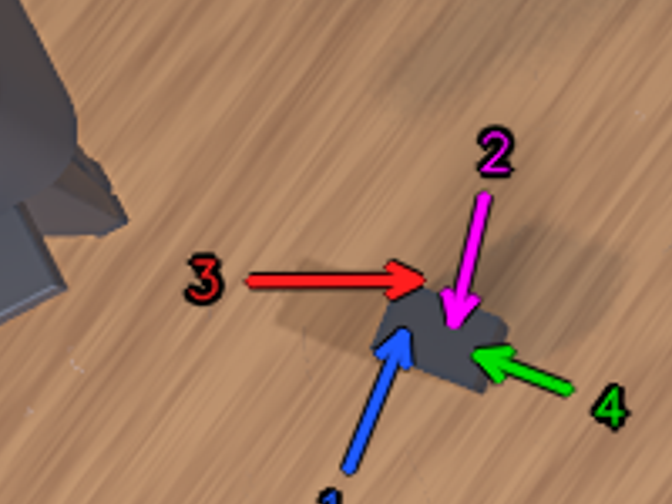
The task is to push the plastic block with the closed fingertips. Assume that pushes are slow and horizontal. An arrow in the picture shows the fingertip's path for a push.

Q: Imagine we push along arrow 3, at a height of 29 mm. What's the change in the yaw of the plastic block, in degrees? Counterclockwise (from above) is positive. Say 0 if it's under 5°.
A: -33

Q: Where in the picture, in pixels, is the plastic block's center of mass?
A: (442, 338)

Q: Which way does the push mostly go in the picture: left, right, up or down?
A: right

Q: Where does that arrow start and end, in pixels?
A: From (251, 281) to (417, 280)
